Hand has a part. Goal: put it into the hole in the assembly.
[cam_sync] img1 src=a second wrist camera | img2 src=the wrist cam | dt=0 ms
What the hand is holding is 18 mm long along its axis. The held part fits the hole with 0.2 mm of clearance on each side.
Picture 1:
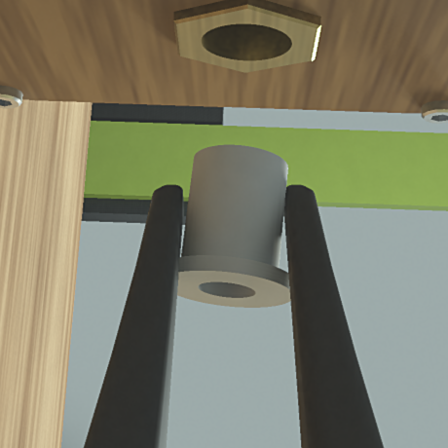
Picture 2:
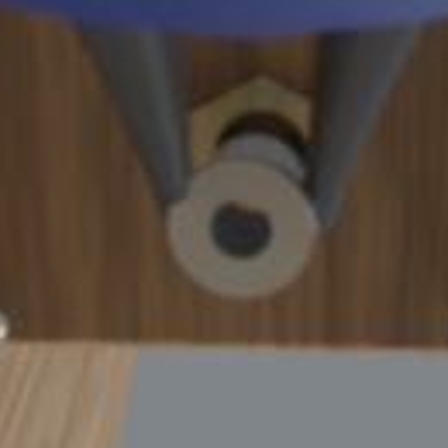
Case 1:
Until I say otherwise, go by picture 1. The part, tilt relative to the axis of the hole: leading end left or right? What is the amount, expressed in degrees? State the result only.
Right, 4.0°
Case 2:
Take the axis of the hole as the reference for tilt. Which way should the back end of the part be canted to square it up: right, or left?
It should be canted right.
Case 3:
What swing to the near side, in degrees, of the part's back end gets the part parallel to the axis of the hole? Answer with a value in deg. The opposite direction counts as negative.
-4.9
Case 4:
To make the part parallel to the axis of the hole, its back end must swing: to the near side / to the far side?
Far side
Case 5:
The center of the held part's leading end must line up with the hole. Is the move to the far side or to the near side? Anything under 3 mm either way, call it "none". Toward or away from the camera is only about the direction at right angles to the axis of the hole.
Far side
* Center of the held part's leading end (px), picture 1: (240, 163)
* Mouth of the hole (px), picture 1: (246, 43)
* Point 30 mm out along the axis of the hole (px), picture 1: (239, 241)
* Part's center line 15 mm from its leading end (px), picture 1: (229, 267)
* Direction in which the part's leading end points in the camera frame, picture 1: [0.10, -0.92, 0.37]
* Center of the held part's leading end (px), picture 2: (255, 182)
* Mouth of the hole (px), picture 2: (261, 153)
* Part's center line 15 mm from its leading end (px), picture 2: (243, 221)
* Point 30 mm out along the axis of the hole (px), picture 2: (254, 242)
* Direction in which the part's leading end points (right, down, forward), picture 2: [0.10, -0.33, 0.94]
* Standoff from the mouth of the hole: 19.9 mm
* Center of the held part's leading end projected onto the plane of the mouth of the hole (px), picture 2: (259, 128)
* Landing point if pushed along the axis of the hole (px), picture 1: (245, 32)
